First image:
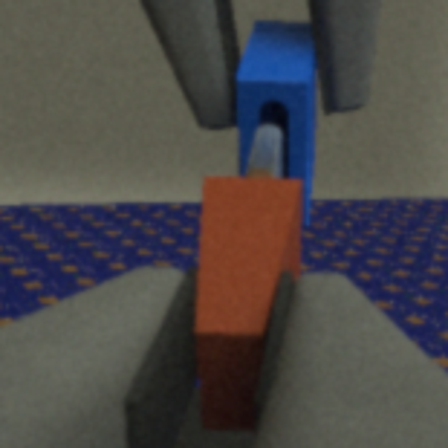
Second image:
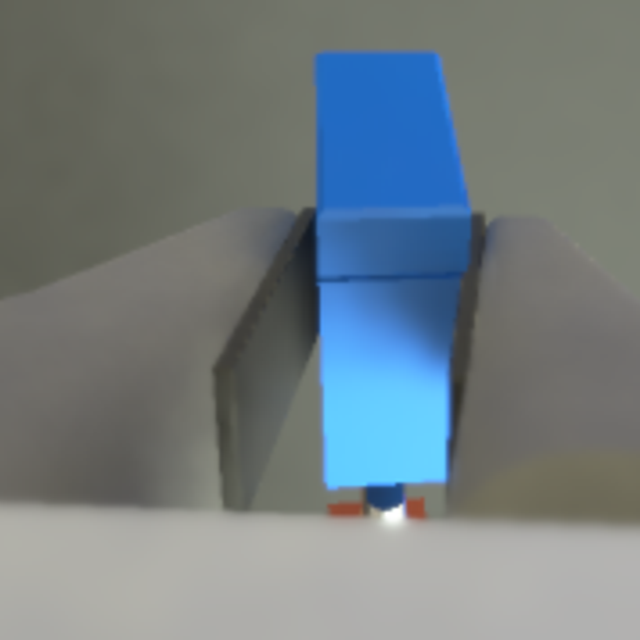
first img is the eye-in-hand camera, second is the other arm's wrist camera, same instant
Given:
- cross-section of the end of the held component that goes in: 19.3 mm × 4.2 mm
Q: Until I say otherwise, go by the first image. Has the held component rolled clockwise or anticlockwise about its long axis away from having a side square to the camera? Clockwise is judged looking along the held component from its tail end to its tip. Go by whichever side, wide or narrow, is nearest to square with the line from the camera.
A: anticlockwise
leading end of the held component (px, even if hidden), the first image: [269, 178]
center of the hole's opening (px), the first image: [273, 156]
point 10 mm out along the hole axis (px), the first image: [268, 182]
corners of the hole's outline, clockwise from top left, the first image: [258, 100], [288, 101], [288, 208], [259, 207]
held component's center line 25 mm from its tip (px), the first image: [254, 259]
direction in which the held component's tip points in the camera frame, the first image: [0.03, -0.53, 0.84]
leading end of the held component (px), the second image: [382, 444]
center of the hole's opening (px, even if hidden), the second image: [382, 385]
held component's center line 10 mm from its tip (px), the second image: [381, 503]
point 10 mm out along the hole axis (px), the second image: [382, 449]
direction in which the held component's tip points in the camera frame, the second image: [0.07, -0.80, -0.59]
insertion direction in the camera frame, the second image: [0.07, -0.80, -0.59]
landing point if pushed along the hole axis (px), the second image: [383, 387]
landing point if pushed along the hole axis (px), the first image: [273, 155]
